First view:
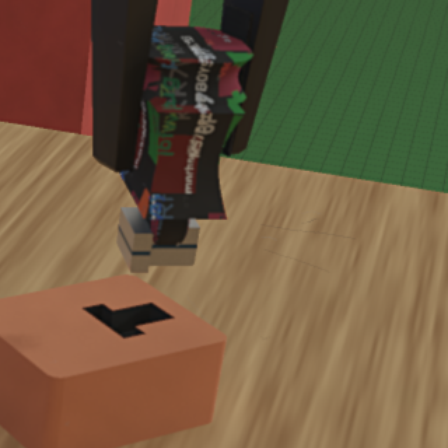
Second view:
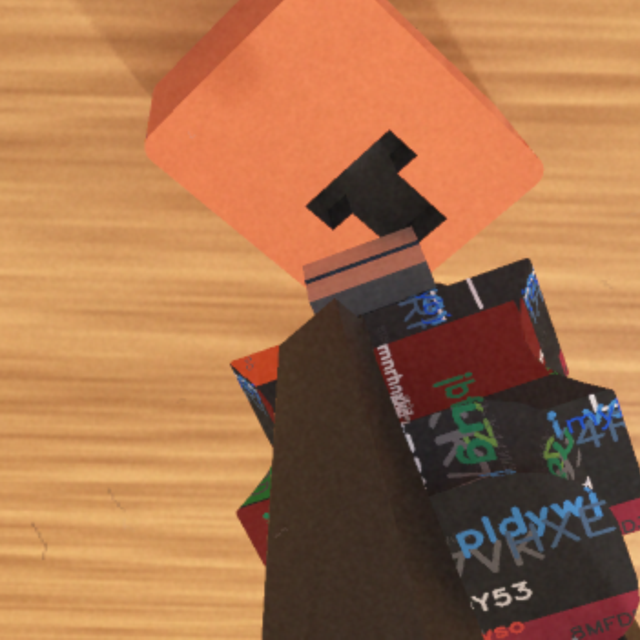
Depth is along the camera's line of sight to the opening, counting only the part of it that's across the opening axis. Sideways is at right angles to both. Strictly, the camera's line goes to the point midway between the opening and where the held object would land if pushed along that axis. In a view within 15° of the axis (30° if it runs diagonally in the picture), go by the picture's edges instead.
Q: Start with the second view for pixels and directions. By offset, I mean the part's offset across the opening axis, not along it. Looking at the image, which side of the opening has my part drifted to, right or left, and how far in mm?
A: Left, 6.3 mm
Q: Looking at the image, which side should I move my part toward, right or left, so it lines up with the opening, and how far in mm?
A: Right, 6.3 mm
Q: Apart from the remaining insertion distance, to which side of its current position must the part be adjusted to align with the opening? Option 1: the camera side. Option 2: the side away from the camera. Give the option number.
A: 1
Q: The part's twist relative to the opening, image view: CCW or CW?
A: CW
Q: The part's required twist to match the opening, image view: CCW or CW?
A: CCW
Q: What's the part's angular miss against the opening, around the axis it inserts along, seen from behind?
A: 24 degrees clockwise
